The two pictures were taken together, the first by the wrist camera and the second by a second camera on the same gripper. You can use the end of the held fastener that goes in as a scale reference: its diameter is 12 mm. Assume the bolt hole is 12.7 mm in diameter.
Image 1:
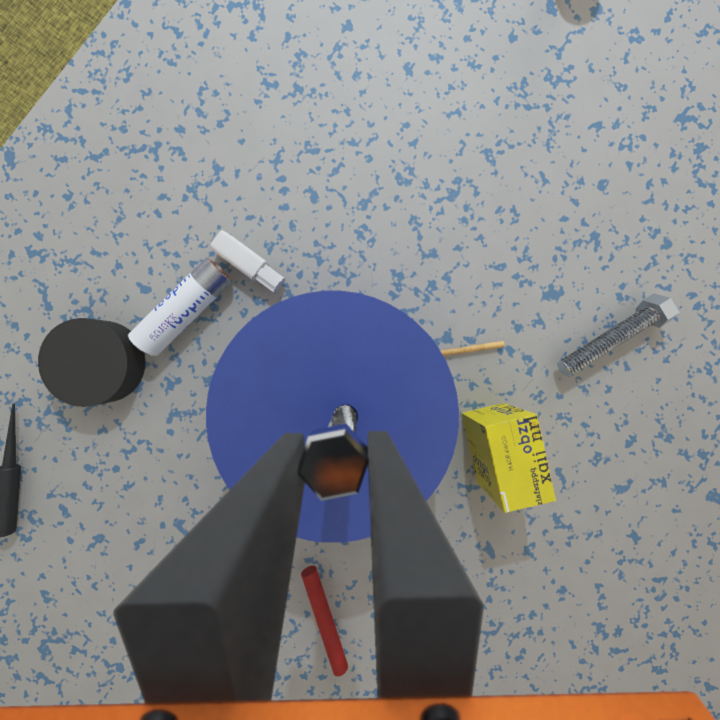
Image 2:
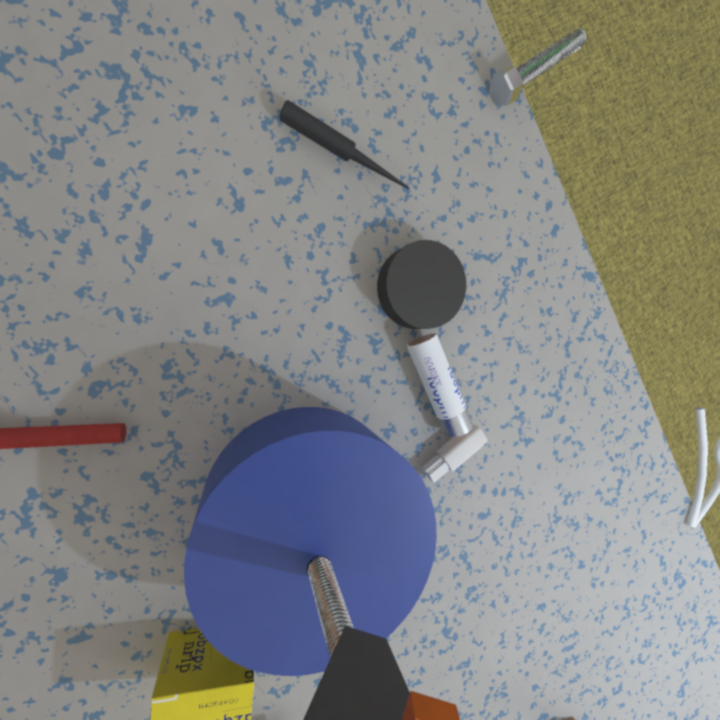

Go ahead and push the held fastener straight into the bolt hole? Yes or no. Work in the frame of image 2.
Yes. It's lined up and straight, so slide it straight in.
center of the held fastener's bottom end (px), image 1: [345, 416]
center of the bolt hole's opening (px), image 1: [345, 416]
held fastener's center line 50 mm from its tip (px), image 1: [339, 441]
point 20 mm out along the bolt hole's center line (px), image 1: [343, 425]
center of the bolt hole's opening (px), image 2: [318, 567]
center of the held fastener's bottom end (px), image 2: [319, 567]
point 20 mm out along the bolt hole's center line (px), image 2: [326, 594]
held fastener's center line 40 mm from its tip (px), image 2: [337, 626]
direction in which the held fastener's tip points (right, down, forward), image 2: [-0.28, -0.09, 0.95]
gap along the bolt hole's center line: 0.2 mm
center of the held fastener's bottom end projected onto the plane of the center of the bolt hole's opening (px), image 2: [319, 567]
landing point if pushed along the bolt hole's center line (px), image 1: [345, 416]
